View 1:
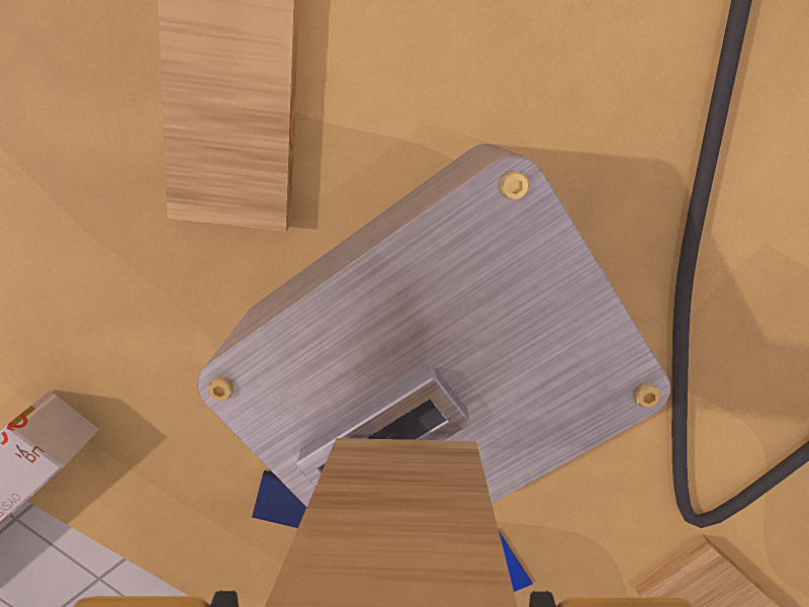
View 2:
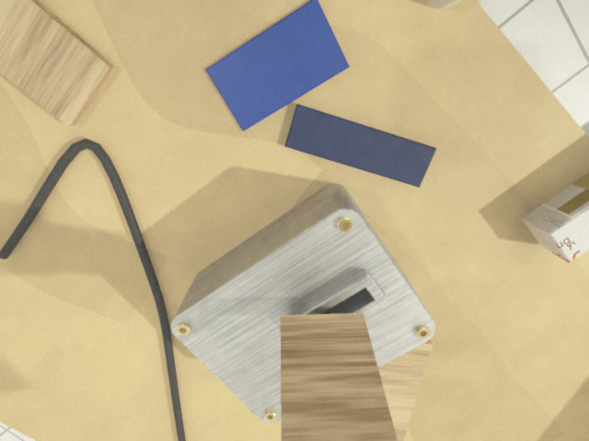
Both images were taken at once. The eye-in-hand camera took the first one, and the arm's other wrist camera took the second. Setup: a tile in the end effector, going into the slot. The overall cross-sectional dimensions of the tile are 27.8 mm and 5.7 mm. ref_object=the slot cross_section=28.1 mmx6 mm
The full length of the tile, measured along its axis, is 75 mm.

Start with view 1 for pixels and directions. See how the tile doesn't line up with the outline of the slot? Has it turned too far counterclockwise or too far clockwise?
clockwise

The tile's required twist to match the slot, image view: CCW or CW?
CCW

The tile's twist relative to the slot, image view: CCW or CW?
CW

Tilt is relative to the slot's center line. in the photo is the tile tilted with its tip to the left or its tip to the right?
right

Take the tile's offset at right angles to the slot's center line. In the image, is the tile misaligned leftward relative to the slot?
No

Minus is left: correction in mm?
-4.9 mm

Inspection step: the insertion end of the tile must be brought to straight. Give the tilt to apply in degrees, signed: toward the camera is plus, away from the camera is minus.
12°

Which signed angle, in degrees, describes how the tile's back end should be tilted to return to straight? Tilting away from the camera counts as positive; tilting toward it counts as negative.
+12°
